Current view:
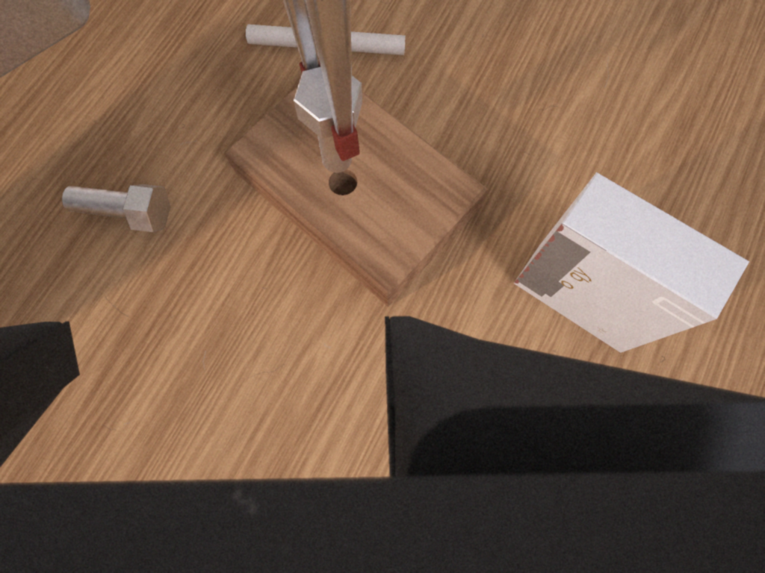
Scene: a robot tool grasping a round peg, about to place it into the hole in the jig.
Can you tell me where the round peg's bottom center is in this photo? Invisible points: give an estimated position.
(337, 160)
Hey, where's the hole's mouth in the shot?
(343, 182)
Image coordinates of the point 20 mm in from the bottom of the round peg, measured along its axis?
(333, 135)
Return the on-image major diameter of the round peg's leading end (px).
24
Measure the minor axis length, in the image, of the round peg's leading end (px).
21
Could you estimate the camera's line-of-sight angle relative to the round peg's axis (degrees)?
31
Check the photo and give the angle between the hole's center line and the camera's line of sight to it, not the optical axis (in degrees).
28
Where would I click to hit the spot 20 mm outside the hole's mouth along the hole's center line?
(338, 161)
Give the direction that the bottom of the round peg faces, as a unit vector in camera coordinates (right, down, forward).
[-0.01, 0.29, 0.96]
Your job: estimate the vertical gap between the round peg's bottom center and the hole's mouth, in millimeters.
21.3
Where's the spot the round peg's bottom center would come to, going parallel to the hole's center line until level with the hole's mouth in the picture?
(341, 183)
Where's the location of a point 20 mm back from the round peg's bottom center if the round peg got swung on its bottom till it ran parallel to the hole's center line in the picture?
(332, 136)
